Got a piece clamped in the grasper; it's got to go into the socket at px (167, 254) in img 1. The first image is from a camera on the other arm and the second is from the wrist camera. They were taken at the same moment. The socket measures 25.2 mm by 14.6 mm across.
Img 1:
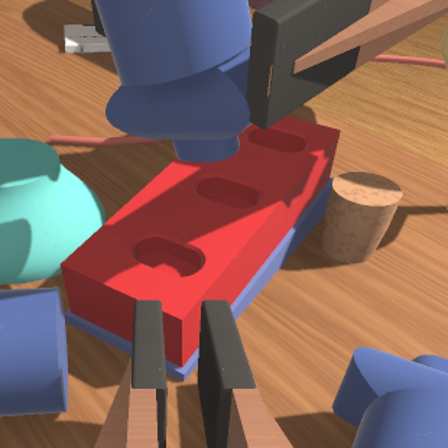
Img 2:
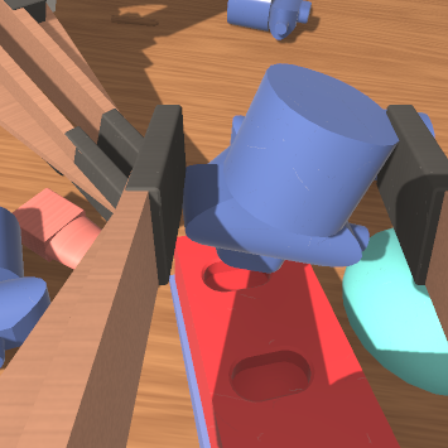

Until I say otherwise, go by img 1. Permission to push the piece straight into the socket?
Not yet. Tilt the piece's rear end 15.1 degrees to the right and 11.3 degrees nearer to the camera, pivoting on its tip. Turn it 6.1 degrees anticlockwise, as seen from its rear end. Move the piece 13.0 mm to the left and 14.5 mm nearer to the camera. Then push it straight in.

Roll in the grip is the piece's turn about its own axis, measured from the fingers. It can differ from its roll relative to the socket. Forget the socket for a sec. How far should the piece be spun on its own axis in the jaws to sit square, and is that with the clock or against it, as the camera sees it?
10.5 degrees with the clock

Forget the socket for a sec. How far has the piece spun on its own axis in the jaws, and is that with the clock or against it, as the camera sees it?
10.5 degrees against the clock

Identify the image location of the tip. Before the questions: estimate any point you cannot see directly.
(208, 153)

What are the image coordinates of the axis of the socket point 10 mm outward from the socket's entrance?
(166, 230)

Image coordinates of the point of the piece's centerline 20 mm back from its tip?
(192, 87)

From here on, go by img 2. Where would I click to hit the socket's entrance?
(237, 271)

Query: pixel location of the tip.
(247, 257)

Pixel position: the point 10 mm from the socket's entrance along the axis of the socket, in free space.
(239, 252)

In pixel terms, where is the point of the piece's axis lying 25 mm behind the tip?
(280, 196)

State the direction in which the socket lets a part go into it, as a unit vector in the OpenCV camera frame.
[-0.07, 0.82, 0.57]

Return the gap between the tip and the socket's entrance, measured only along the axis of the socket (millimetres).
28.2

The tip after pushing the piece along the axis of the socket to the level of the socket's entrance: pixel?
(241, 315)

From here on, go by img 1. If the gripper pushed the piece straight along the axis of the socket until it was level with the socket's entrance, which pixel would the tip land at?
(205, 226)
